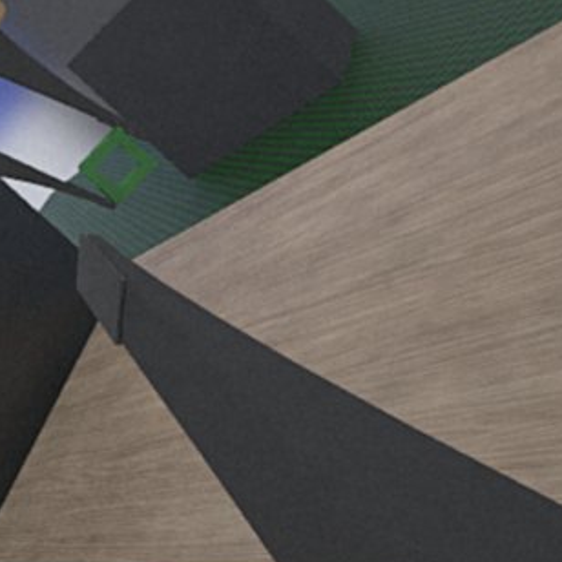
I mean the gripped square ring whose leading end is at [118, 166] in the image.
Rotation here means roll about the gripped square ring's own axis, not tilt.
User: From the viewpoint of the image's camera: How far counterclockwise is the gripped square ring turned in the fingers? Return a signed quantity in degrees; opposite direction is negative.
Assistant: -18
